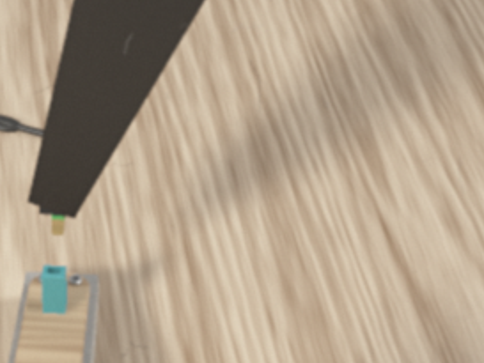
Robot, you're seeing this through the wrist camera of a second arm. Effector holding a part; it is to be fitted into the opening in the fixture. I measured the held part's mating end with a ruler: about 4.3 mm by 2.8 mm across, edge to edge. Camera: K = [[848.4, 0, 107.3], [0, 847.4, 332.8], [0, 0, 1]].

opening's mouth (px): [54, 270]
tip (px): [57, 234]
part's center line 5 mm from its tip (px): [58, 221]
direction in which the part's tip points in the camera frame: [-0.08, 0.80, 0.60]
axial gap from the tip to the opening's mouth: 1.2 cm
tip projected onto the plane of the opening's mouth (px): [58, 262]
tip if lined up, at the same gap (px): [53, 241]

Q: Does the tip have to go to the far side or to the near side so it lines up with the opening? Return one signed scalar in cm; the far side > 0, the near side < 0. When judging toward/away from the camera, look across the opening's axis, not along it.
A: -0.4

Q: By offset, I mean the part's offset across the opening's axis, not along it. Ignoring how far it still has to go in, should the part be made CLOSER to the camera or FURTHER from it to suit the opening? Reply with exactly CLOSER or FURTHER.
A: CLOSER

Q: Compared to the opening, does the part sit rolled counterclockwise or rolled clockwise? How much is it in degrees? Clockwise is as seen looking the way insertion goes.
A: Hard to tell from this view: probably between 32° clockwise and 21° counterclockwise. A closer look or another angle would help.

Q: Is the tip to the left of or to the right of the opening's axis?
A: right

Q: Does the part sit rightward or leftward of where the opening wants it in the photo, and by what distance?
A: Rightward, 2 mm

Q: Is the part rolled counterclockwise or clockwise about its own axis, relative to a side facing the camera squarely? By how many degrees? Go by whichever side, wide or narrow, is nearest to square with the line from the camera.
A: Unclear from this view: somewhere between 15° clockwise and 39° counterclockwise. A closer look or another angle would help.

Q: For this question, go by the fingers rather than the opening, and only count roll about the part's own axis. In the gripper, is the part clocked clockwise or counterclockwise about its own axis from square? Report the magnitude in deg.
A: Unclear from this view: probably between 31° clockwise and 23° counterclockwise. A closer look or another angle would help.

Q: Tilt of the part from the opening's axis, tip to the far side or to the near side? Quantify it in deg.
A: Hard to tell from this view: somewhere between 15° to the near side and 15° to the far side. I'd look again from closer, or from another side.
